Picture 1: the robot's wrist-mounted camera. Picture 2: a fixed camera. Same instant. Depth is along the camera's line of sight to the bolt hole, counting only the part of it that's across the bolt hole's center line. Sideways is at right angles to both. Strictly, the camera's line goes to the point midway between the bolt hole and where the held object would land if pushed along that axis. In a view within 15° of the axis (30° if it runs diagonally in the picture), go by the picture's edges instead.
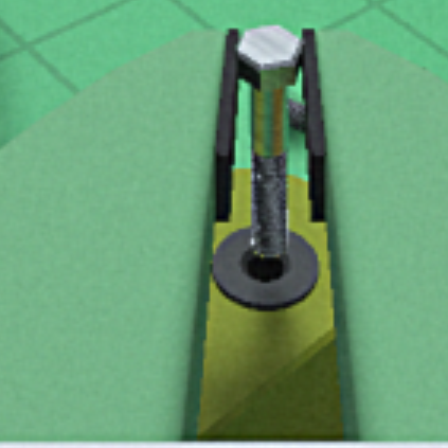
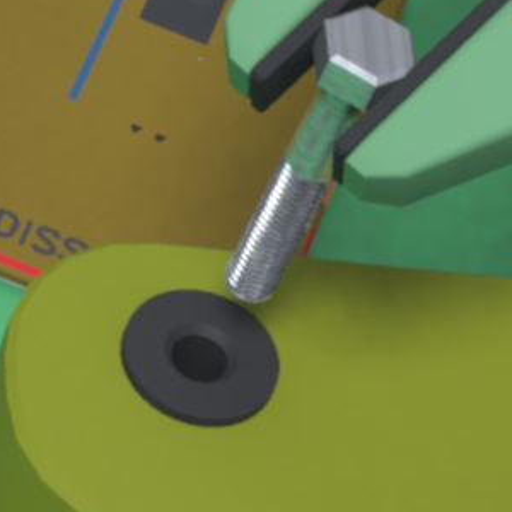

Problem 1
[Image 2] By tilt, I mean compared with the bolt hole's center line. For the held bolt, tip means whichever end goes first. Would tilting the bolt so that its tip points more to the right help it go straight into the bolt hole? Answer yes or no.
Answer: yes
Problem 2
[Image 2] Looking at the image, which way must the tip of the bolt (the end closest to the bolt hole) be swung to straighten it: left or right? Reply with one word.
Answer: right
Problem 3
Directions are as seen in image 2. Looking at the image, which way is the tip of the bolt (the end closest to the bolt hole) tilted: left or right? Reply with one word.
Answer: left
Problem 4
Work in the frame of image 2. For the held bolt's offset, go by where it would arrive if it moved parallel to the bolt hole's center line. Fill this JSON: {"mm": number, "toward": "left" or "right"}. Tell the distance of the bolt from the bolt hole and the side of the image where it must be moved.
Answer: {"mm": 1, "toward": "left"}
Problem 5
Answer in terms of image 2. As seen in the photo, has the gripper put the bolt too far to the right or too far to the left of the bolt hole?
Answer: It has put it too far to the right.
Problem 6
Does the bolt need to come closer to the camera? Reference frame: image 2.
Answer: Yes.
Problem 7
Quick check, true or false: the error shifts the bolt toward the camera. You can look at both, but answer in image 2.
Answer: False
